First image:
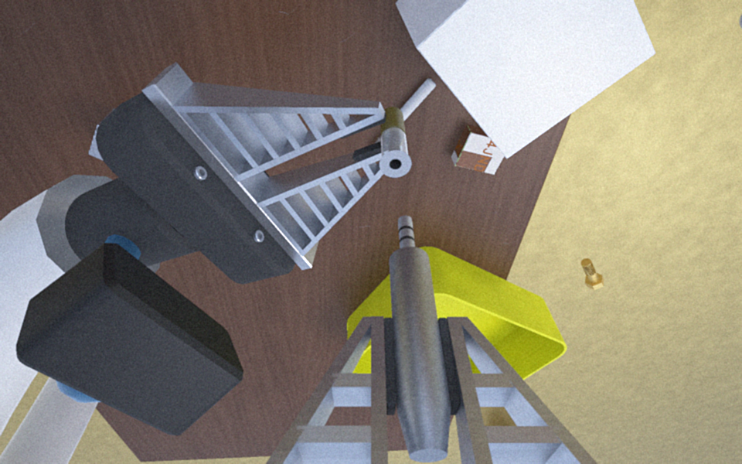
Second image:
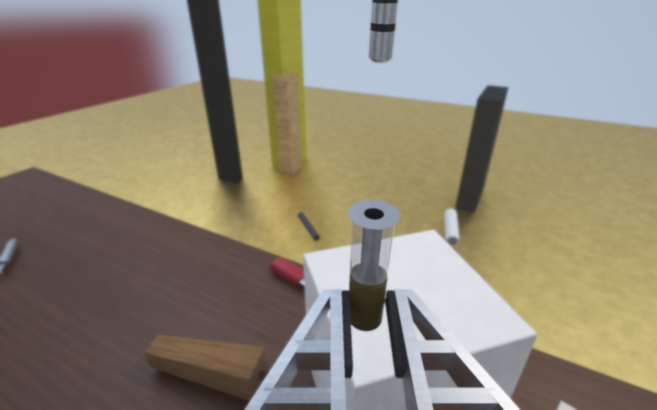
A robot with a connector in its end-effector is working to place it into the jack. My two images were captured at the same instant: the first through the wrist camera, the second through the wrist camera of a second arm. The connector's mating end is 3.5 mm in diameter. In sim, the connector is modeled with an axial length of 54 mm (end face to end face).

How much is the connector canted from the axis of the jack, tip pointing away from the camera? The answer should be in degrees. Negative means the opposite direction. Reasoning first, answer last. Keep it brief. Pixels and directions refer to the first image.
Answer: Tip at (404, 219)
50 mm back along its center line: (425, 426)
If it were straight, that would be at (423, 426)
The difference has a component of 0.8 px away from the camera
At about 2.57 px/mm, that's 0.8 / 2.57 = 0.3 mm
Its rear end leans asin(0.3 / 50) = 0° that way
Final answer: 0

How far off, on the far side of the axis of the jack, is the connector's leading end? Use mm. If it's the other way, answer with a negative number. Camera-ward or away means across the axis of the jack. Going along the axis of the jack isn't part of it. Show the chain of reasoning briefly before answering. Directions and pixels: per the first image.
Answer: The first image: tip at (404, 219), jack at (395, 164)
The second image: tip at (380, 60), jack at (374, 213)
Let g be the gap along the axis, d the offset away from the first image's camera, and s the offset to the right in the first image
s ≈ 1.3 mm
In the first image it looks 13.8 mm out along the axis: 0.55 g + 0.84 d - 0.01 s = 13.8
In the second image it looks 23.0 mm out along the axis: 0.82 g - 0.1 d + 0.57 s = 23.0
Solving: g = 27.0 mm, d = -1.2 mm
Final answer: -1.2
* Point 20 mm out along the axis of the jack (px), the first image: (398, 206)
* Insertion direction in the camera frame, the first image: [0.00, -0.68, 0.74]
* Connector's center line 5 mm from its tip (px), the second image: (383, 23)
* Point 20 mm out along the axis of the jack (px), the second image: (383, 111)
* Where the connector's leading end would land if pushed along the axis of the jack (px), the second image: (368, 208)
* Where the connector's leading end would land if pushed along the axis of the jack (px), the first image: (399, 159)

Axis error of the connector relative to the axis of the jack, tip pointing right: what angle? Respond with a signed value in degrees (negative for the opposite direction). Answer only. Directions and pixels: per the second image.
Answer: 0

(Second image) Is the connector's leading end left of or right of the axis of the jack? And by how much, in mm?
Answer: Left, 1.1 mm

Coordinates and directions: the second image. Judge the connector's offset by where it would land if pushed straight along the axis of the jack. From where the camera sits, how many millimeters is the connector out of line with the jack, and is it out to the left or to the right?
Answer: 1.1 mm, to the left
